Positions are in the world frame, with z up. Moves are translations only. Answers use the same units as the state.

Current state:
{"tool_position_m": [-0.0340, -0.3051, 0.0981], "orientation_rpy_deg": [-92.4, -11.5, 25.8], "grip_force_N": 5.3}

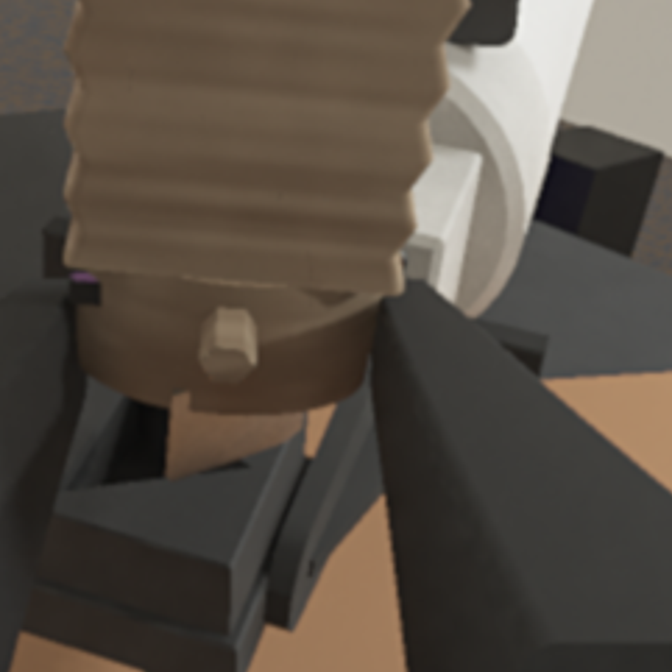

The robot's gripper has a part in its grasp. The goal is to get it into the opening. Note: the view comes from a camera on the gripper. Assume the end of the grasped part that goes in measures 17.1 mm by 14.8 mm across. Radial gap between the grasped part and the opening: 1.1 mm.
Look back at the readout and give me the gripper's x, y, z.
[-0.0340, -0.3051, 0.0981]

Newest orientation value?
[-92.4, -11.5, 25.8]

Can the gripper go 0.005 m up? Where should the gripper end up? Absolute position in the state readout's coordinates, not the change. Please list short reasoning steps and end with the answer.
Now at [-0.0340, -0.3051, 0.0981]
Move by [0.0000, 0.0000, 0.0050]
x: -0.0340 + 0.0000 = -0.0340
y: -0.3051 + 0.0000 = -0.3051
z: 0.0981 + 0.0050 = 0.1031
=> [-0.0340, -0.3051, 0.1031]
